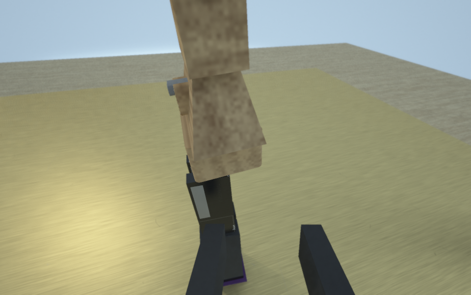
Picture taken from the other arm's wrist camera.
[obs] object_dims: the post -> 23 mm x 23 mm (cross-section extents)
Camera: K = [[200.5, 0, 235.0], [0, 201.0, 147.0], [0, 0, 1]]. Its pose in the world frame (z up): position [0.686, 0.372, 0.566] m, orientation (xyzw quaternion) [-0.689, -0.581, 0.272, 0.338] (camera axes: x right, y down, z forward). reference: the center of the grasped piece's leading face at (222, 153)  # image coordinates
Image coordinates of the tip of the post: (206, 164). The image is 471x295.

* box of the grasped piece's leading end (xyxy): [188, 130, 263, 184]
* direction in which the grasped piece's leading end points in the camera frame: [0.07, 0.77, 0.63]
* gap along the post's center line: 0.0100 m
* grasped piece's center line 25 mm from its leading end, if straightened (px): (217, 111)
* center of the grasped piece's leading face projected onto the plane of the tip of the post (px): (224, 166)
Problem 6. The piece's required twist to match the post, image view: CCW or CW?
CW
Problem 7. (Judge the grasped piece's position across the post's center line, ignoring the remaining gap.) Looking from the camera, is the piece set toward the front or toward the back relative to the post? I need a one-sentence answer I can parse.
It is set toward the front.
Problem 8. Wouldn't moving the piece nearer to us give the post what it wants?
No
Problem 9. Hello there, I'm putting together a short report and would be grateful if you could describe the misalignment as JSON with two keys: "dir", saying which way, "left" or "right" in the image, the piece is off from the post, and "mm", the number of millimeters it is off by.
{"dir": "right", "mm": 9.4}
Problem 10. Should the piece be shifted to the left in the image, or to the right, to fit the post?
It should be shifted to the left.
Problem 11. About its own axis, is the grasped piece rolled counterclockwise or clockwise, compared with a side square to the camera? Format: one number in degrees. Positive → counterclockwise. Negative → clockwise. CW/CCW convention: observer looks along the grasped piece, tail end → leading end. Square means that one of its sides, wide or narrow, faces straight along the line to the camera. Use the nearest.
+8
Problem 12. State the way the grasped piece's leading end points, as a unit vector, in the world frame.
[0.00, 0.09, -1.00]
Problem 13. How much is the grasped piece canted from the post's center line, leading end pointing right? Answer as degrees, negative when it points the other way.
+1
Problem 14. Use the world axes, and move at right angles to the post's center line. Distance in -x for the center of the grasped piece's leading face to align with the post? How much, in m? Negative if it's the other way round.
+0.0040
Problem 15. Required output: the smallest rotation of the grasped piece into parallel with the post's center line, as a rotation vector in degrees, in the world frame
[-1, 0, 0]
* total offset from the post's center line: 0.0103 m
